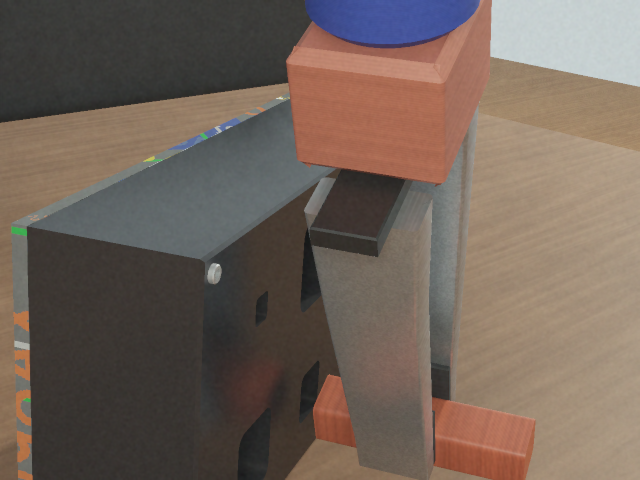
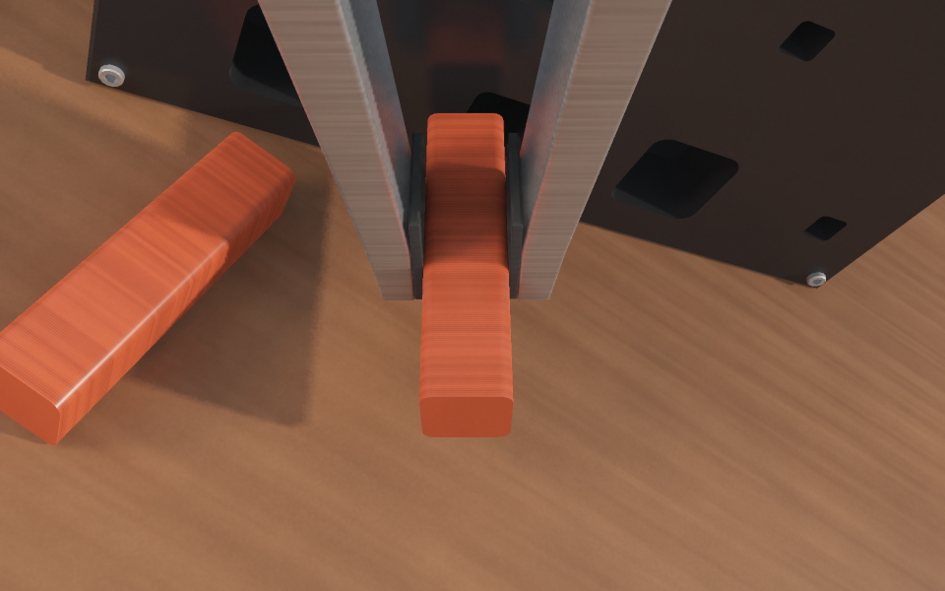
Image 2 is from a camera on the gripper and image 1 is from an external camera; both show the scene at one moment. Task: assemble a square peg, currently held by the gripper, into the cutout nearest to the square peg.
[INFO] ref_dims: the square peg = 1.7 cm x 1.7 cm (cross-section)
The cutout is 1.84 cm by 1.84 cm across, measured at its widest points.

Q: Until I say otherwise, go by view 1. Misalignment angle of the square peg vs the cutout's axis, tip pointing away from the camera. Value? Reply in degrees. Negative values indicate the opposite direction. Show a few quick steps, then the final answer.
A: If it were straight, the square peg would be seen about 74° from end-on
It's seen about 74° from end-on
Its tail end leans 74 - 74 = 0°
So: 0
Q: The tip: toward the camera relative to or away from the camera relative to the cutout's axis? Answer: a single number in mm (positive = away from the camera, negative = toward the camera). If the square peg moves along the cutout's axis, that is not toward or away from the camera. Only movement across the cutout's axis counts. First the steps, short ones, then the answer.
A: View 1: tip at [322, 406], cutout at [309, 391]
View 2: tip at [465, 140], cutout at [499, 126]
Let g be the gap along the axis, d the offset away from view 1's camera, and s the offset downward in view 1
s ≈ 4.0 mm
In view 1 it looks 5.6 mm out along the axis: 0.96 g + 0.28 d = 5.6
In view 2 it looks -8.0 mm across the axis (right is positive): 0.57 d - 0.82 s = -8.0
Solving: g = 8.2 mm, d = -8.3 mm
So: -8.3
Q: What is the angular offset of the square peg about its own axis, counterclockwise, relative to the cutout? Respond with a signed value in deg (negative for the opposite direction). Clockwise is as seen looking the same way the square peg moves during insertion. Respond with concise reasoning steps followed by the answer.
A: Across its tip, its midline runs from [314, 425] to [331, 388]
Matched to the cutout, that would run from [314, 417] to [331, 396]
So it's rolled about 24° counterclockwise
So: 24
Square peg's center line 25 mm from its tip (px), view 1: [393, 422]
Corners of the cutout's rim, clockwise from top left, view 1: [319, 357], [316, 404], [298, 426], [301, 378]
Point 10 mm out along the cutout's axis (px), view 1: [336, 397]
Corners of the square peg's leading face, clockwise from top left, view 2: [427, 113], [503, 113], [501, 164], [429, 165]
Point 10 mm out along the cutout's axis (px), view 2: [500, 157]
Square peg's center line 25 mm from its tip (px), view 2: [465, 225]
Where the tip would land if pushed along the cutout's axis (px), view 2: [465, 114]
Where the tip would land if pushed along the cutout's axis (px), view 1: [300, 401]
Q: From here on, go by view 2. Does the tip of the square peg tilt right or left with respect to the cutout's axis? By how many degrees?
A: 0 degrees
